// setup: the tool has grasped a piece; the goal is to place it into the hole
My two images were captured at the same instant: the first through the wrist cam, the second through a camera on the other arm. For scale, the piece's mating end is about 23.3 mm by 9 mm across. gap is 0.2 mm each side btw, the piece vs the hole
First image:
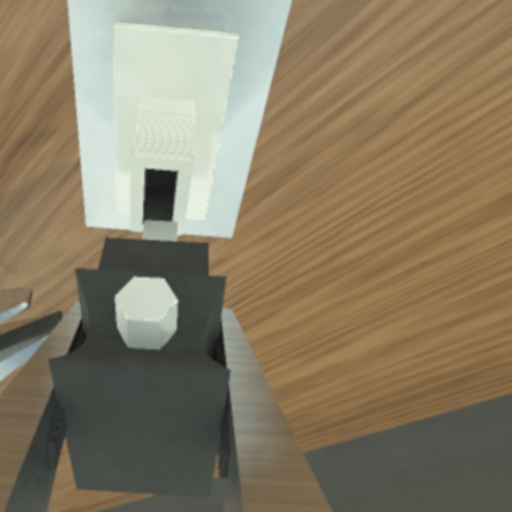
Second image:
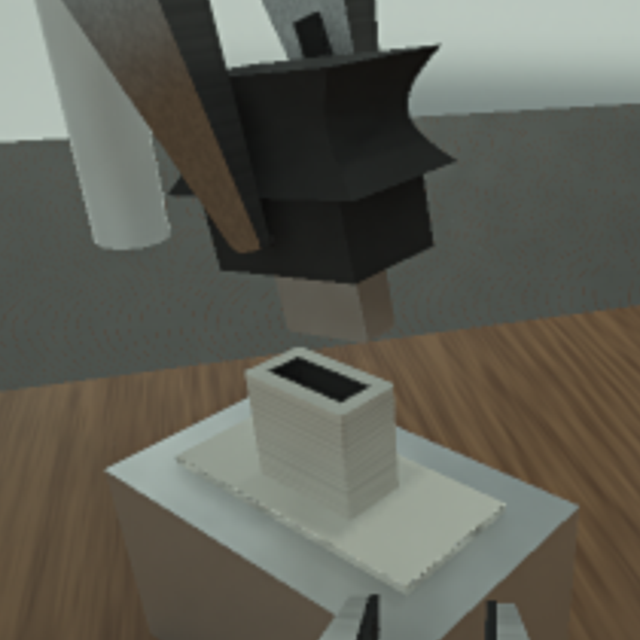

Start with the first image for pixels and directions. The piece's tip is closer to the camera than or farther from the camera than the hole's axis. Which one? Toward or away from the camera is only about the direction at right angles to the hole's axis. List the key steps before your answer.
The first image: tip at (161, 250), hole at (159, 198)
The second image: tip at (341, 329), hole at (318, 378)
Let g be the gap along the axis, d the offset away from the first image's camera, and s the offset to the right in the first image
s ≈ 1.7 mm
In the first image it looks 14.6 mm out along the axis: 0.73 g + 0.69 d - 0.01 s = 14.6
In the second image it looks 9.9 mm out along the axis: 0.88 g - 0.36 d + 0.31 s = 9.9
Solving: g = 13.5 mm, d = 6.9 mm
Answer: Farther
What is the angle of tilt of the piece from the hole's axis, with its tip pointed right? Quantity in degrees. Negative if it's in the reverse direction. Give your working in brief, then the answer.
Tip at (161, 250)
50 mm back along its center line: (142, 426)
If it were straight, that would be at (146, 441)
The difference has a component of 5.1 px left
At about 4.88 px/mm, that's 5.1 / 4.88 = 1.0 mm
Its rear end leans asin(1.0 / 50) = 1° that way, so its tip points right
Answer: 1
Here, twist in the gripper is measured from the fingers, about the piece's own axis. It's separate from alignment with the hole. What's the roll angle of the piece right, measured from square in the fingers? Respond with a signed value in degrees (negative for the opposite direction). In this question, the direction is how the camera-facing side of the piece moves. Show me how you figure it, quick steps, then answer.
Across its tip, its midline runs from (146, 250) to (176, 251)
Square in the fingers, that would run from (146, 250) to (176, 251)
So it's rolled about 0°
Answer: 0
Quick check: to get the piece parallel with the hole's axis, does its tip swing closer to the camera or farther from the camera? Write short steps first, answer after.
Tip at (161, 250)
50 mm back along its center line: (142, 426)
If it were straight, that would be at (146, 441)
The difference has a component of 12.1 px closer to the camera
At about 1.67 px/mm, that's 12.1 / 1.67 = 7.2 mm
Its rear end leans asin(7.2 / 50) = 8° that way, so its tip points farther from the camera
Answer: Closer
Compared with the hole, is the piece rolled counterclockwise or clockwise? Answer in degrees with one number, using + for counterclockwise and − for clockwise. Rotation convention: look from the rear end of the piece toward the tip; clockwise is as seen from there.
3
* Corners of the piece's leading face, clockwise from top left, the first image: (145, 220), (177, 221), (175, 278), (146, 277)
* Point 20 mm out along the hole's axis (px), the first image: (154, 254)
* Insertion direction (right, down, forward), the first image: [0.04, -0.71, 0.70]
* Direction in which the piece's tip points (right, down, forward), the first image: [0.04, -0.60, 0.80]
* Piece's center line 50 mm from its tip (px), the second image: (288, 79)
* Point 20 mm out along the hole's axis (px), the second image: (309, 295)
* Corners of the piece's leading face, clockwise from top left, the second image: (290, 331), (317, 317), (393, 328), (367, 343)
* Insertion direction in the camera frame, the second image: [0.00, 0.86, 0.51]
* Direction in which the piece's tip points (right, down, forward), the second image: [0.12, 0.89, 0.44]
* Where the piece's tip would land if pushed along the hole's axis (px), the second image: (345, 384)
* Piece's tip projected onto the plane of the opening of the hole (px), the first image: (163, 215)
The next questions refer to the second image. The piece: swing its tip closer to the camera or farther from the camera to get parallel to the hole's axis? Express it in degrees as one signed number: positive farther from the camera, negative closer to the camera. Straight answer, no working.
5
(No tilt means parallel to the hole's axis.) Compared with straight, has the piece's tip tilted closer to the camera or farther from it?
Closer to the camera.
